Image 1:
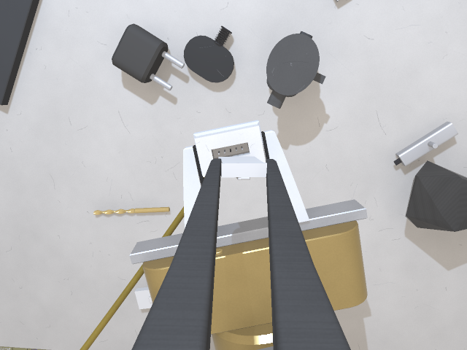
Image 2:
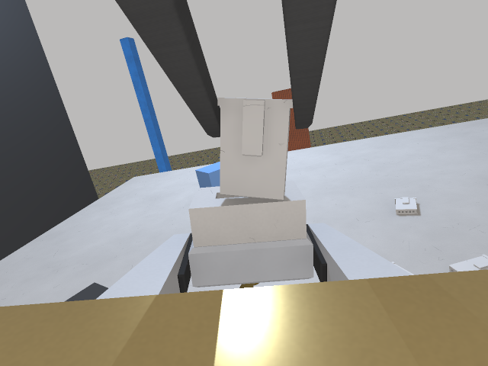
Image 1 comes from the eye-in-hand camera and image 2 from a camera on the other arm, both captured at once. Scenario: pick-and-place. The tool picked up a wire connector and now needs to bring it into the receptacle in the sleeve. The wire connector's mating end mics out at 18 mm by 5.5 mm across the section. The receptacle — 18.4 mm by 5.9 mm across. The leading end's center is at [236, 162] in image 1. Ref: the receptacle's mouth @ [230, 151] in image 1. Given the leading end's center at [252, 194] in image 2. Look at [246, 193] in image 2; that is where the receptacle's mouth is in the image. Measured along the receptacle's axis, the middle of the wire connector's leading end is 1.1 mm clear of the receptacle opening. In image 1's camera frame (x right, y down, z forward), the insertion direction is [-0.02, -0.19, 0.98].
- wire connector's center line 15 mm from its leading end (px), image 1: [240, 166]
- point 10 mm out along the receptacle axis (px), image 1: [230, 154]
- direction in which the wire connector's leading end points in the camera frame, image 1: [-0.12, -0.17, 0.98]
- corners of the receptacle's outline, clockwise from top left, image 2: [216, 192], [275, 188], [277, 193], [215, 198]
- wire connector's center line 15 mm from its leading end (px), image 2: [254, 142]
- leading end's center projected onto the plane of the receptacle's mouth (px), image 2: [252, 198]
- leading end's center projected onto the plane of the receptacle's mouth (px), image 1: [236, 161]
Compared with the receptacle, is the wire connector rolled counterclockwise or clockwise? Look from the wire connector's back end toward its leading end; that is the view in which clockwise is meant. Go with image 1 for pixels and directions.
clockwise
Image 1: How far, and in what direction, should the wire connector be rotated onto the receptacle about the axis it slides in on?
12 degrees counterclockwise
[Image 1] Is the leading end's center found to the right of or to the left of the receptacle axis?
right
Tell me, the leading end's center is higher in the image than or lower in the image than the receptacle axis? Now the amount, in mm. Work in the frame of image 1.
4.9 mm lower
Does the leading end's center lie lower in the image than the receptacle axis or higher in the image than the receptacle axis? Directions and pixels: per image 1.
lower
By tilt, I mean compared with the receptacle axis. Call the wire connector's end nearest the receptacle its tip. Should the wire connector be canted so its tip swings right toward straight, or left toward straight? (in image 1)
Right
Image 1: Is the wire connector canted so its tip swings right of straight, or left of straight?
Left
